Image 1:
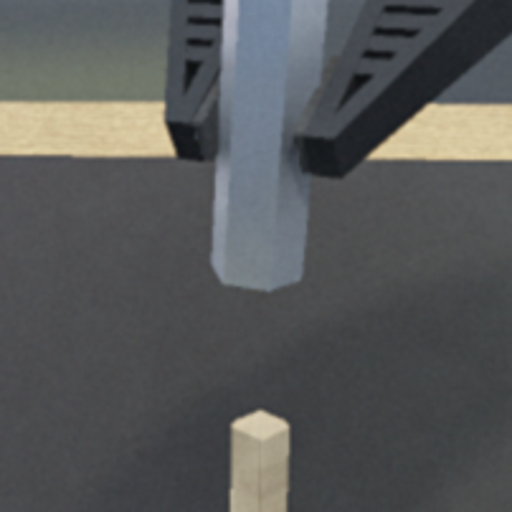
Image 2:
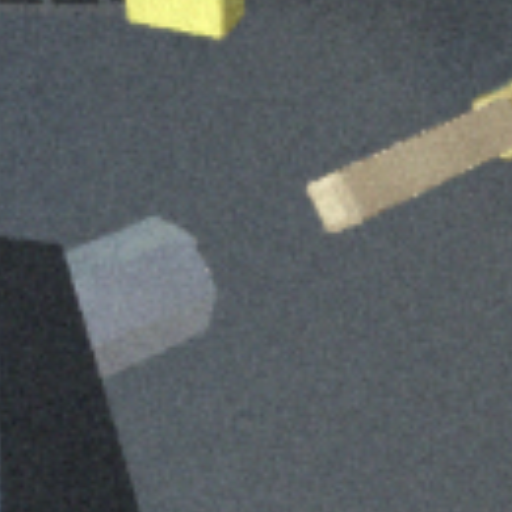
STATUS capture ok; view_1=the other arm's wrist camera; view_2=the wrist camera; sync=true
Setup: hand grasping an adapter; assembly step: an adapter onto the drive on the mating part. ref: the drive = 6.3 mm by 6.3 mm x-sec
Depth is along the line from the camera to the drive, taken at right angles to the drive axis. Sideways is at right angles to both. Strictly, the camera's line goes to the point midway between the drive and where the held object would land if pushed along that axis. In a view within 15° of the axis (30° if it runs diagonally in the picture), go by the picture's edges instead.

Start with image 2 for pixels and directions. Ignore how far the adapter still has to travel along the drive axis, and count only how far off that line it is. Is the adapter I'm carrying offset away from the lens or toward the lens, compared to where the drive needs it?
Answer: It's offset toward the lens.
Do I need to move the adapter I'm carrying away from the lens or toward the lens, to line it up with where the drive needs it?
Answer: I need to move it away from the lens.
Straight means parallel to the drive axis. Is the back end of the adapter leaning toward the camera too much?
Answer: No
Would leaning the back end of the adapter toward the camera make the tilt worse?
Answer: No
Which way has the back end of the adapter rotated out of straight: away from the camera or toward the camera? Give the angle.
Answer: Away from the camera, 5°
